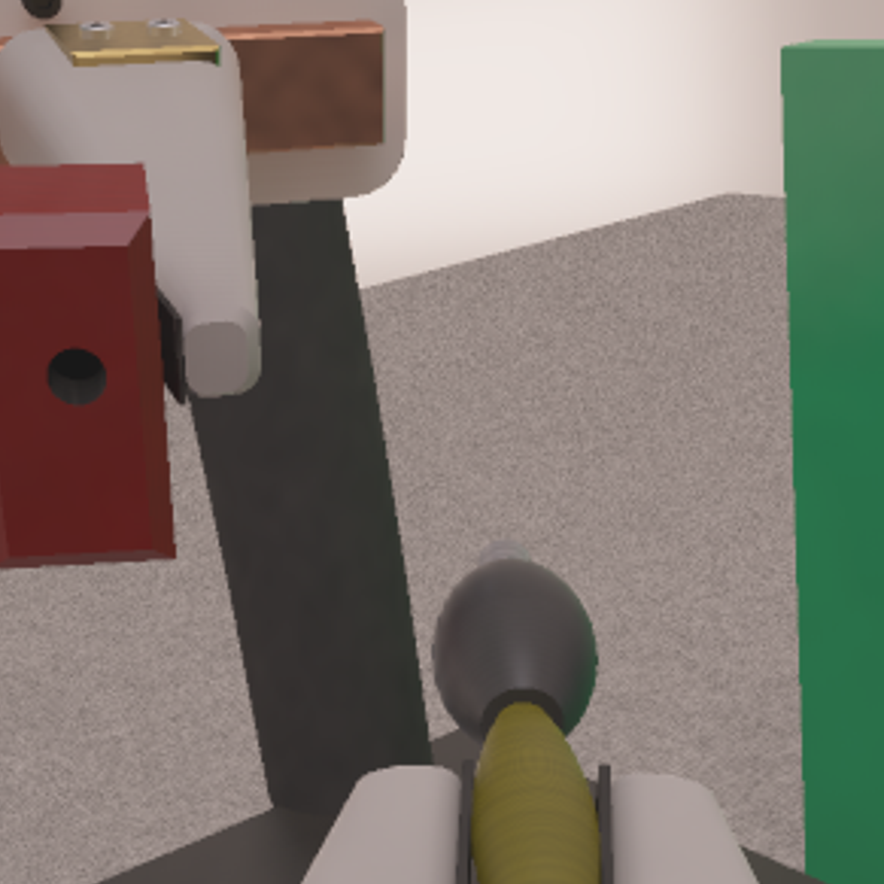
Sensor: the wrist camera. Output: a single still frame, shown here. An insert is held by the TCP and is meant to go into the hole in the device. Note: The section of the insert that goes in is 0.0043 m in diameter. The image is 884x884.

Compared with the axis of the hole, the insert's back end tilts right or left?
Left

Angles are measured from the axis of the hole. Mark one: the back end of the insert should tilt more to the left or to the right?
right

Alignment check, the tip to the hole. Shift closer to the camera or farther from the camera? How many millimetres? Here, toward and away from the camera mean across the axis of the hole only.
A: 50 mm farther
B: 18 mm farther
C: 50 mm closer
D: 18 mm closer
D

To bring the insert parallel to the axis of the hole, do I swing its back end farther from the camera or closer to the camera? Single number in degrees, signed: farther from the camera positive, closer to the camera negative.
1

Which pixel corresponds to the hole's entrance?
[76, 377]

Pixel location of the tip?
[503, 562]

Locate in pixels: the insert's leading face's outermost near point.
[499, 538]

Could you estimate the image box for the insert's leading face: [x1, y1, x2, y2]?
[476, 538, 530, 586]

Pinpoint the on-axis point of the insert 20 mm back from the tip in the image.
[518, 688]

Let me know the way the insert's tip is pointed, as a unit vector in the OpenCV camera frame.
[-0.05, -0.56, 0.83]

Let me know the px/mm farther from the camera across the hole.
12.7

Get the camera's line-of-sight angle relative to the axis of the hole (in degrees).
20

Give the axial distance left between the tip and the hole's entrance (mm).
12

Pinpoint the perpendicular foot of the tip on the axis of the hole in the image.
[77, 433]

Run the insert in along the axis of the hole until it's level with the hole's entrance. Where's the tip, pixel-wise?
[477, 502]

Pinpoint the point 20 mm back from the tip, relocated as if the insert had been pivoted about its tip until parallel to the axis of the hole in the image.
[559, 686]
